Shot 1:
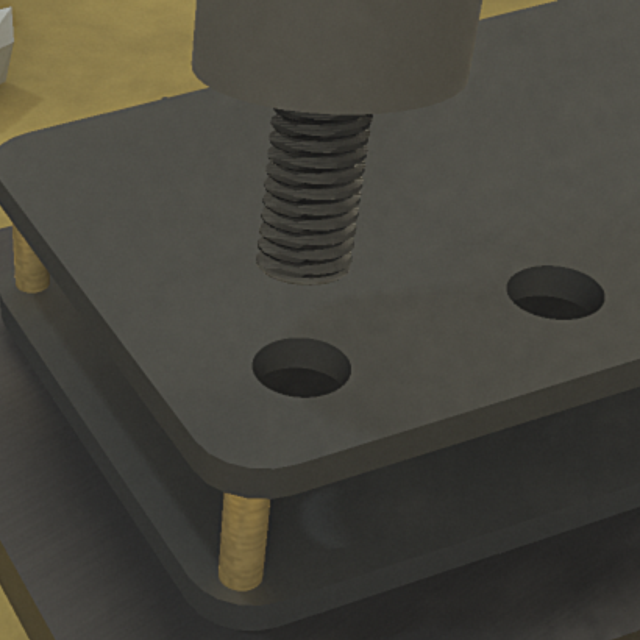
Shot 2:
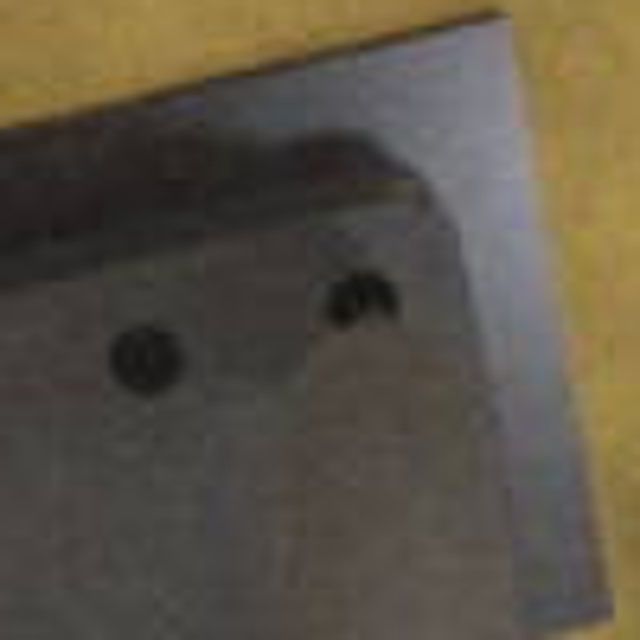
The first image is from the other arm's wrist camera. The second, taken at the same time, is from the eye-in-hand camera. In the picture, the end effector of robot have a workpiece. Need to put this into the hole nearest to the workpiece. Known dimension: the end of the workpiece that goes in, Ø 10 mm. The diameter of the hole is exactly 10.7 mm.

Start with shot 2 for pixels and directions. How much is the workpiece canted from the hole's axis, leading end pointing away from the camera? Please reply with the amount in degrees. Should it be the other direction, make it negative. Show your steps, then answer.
If it were straight, the workpiece would be seen about 19° from end-on
It's seen about 27° from end-on
Its rear end leans 27 - 19 = 8° farther from the camera, so its leading end points closer to the camera
Answer: -8
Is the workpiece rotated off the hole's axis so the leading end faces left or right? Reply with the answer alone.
Right
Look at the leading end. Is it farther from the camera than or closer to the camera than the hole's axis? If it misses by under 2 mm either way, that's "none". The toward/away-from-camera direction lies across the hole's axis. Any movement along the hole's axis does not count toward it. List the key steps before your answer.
Shot 2: leading end at [376, 342], hole at [363, 307]
Shot 1: leading end at [302, 266], hole at [301, 366]
Let g be the gap along the axis, d the offset away from shot 2's camera, and s the offset to the right in shot 2
s ≈ 0.2 mm
In shot 2 it looks 5.0 mm out along the axis: 0.3 g + 0.95 d = 5.0
In shot 1 it looks 10.4 mm out along the axis: 0.79 g + 0.49 d - 0.37 s = 10.4
Solving: g = 12.4 mm, d = 1.3 mm
Answer: none
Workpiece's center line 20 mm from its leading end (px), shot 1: [327, 73]
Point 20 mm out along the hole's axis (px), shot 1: [319, 207]
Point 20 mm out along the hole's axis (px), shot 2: [378, 351]
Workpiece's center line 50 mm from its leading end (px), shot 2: [390, 544]
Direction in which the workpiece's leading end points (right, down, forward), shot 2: [-0.10, -0.62, 0.78]
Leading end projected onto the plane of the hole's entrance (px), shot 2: [368, 315]
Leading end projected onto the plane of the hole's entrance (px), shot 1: [292, 360]
